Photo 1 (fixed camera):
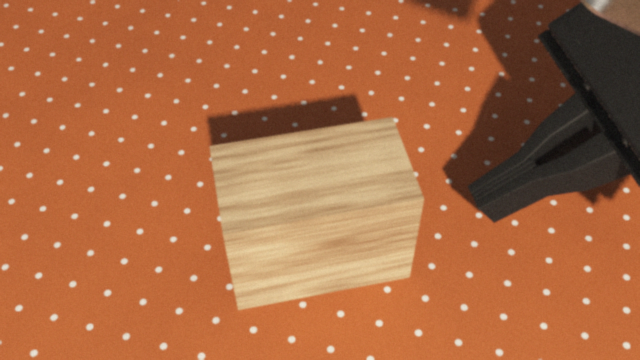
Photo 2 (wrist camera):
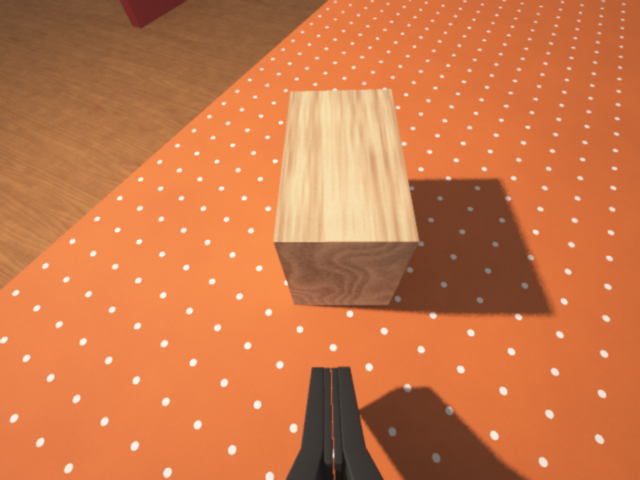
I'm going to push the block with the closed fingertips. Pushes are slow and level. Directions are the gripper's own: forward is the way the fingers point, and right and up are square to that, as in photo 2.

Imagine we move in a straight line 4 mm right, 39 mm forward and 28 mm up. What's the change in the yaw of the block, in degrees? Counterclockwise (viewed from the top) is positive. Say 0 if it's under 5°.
0

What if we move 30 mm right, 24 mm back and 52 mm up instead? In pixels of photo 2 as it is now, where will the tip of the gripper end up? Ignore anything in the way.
(457, 307)
